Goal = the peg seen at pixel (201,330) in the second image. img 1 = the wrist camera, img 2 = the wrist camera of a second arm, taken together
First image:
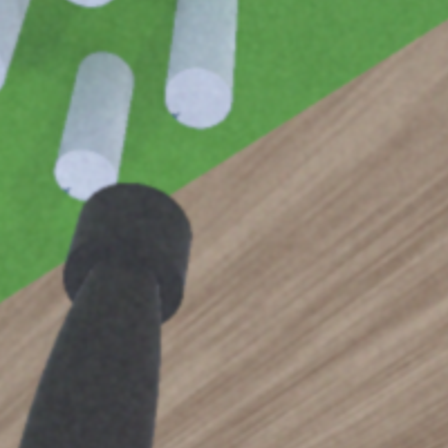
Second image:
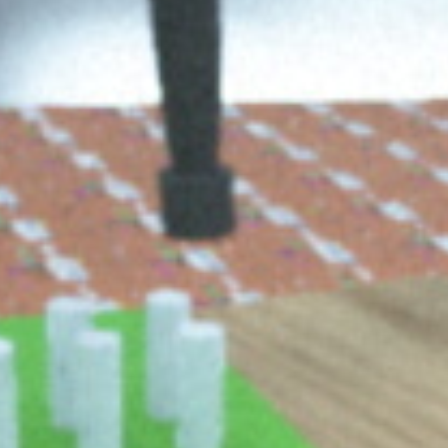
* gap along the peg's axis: 0.0156 m
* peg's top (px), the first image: x=85, y=176
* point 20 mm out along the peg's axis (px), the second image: x=204, y=221
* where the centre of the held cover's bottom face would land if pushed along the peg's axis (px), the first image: x=146, y=154
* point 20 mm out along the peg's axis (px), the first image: x=65, y=275
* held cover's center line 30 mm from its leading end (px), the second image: x=188, y=59
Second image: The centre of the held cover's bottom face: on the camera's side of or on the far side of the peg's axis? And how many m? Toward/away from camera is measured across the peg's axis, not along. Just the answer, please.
far side, 0.0094 m
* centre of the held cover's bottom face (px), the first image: x=135, y=230
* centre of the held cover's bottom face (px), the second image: x=199, y=232
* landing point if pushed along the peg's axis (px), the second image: x=197, y=314
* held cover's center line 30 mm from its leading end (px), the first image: x=97, y=402
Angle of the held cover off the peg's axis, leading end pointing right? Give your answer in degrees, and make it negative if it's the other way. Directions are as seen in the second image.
5
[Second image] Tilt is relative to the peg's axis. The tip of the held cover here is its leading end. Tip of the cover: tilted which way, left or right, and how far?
5° to the right
